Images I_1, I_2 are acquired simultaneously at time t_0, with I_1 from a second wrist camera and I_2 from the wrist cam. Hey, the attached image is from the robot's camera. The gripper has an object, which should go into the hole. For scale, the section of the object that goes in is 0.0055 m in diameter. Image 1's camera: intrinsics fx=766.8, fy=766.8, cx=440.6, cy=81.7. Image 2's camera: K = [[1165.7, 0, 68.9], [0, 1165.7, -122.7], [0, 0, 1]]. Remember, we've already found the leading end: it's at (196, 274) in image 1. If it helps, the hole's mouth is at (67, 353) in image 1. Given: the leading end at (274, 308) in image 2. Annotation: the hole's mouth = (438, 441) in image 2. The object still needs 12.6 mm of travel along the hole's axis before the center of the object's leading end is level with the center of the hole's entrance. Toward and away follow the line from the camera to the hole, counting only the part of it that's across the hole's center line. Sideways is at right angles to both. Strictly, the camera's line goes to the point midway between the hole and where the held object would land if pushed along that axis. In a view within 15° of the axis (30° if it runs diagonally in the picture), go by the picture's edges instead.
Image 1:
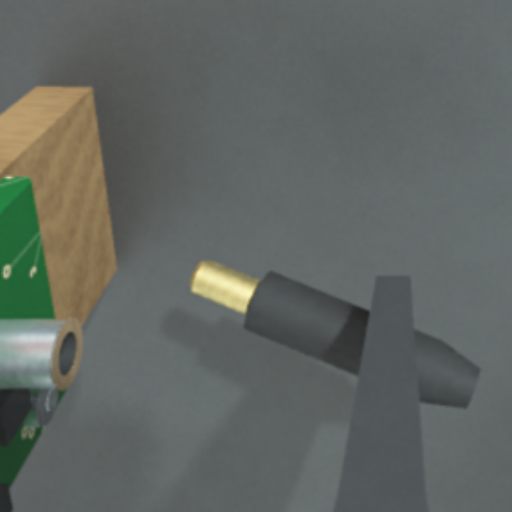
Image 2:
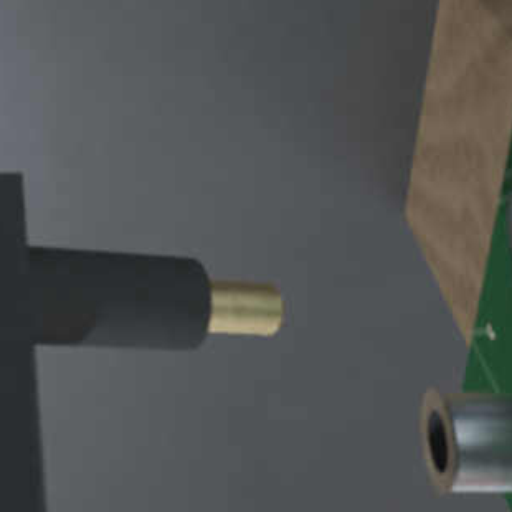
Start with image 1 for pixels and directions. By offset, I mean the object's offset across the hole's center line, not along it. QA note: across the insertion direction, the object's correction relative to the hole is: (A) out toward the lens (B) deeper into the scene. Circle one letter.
A
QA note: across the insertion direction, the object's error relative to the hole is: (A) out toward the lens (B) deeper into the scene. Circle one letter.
B
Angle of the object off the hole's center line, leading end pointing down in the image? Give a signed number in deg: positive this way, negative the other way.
-21
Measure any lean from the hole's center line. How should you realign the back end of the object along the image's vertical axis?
Tilt it up
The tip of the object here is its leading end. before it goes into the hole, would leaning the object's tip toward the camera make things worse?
no
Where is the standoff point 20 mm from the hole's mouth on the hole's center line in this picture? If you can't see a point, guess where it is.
(214, 353)
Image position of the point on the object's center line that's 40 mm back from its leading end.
(427, 369)
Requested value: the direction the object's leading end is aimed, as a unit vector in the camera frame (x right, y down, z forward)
[-0.93, -0.35, 0.09]
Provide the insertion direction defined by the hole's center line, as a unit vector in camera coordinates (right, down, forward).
[-1.00, -0.02, -0.05]
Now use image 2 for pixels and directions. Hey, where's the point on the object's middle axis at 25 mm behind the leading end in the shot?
(74, 297)
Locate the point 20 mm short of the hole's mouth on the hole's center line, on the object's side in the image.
(238, 441)
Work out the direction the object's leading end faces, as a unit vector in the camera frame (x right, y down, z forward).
[0.92, 0.18, 0.36]
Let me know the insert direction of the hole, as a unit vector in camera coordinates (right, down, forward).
[1.00, 0.02, 0.05]
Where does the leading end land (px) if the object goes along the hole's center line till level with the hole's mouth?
(383, 309)
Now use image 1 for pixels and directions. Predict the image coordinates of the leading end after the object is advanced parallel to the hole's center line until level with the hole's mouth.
(116, 273)
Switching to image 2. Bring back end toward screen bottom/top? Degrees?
Toward screen bottom, 2°
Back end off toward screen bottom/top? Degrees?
Toward screen top, 2°
